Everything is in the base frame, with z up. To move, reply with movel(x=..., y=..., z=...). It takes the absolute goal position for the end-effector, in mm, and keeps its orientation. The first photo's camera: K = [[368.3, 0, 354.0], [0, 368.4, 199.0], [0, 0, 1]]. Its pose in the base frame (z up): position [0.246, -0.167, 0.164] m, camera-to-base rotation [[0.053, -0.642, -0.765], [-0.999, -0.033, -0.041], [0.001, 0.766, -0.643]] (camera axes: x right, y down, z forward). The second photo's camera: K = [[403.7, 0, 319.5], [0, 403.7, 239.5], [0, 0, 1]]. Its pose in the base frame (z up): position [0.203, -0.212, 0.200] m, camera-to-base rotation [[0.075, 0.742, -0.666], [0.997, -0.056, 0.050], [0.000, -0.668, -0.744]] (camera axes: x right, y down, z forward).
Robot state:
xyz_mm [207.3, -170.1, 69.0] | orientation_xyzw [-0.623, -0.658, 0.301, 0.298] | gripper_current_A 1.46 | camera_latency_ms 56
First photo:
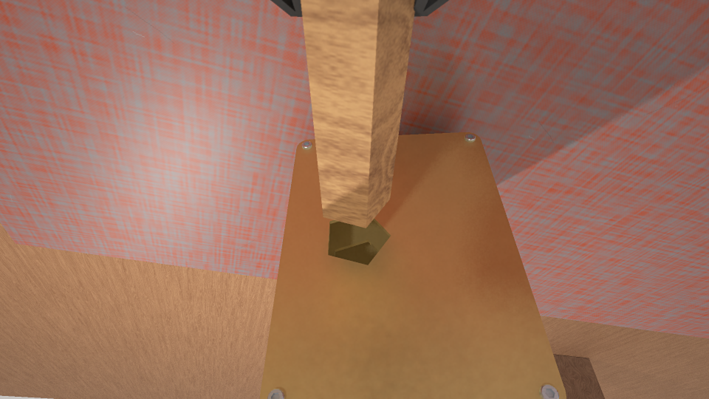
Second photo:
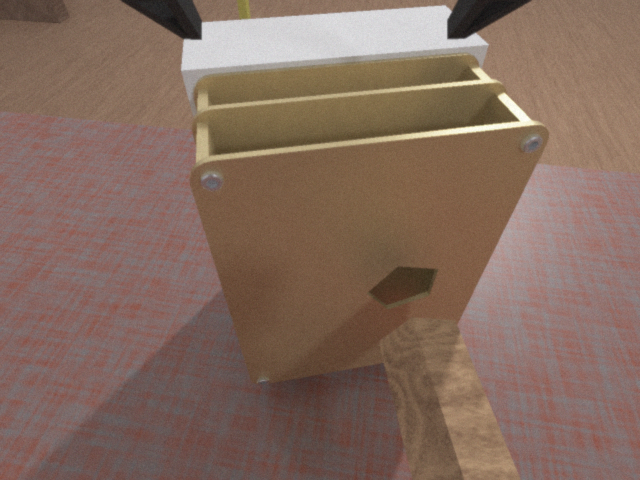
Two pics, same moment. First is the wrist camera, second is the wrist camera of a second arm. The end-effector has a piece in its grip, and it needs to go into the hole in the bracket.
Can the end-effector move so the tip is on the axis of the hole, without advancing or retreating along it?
movel(x=207.3, y=-170.3, z=74.6)

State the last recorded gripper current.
1.46 A

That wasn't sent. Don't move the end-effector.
movel(x=207.3, y=-170.1, z=69.0)
